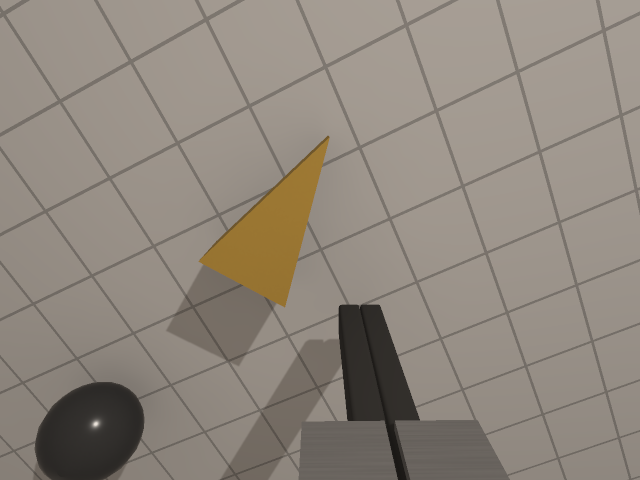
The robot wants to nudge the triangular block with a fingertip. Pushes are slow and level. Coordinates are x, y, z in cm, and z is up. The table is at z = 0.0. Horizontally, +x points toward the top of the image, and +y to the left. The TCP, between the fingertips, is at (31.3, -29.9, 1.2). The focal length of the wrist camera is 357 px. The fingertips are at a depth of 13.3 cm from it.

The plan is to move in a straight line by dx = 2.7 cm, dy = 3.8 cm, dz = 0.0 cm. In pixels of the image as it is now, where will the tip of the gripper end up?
(253, 249)

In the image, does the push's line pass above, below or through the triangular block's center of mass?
Below it

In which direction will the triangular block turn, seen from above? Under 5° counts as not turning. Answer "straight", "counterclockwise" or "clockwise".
clockwise

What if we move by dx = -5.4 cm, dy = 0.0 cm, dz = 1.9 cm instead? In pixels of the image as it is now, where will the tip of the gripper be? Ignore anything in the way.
(359, 476)

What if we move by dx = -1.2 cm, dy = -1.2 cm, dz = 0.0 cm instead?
(388, 346)

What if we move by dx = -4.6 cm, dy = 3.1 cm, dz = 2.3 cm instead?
(273, 469)

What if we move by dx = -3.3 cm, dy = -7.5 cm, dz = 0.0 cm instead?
(542, 389)
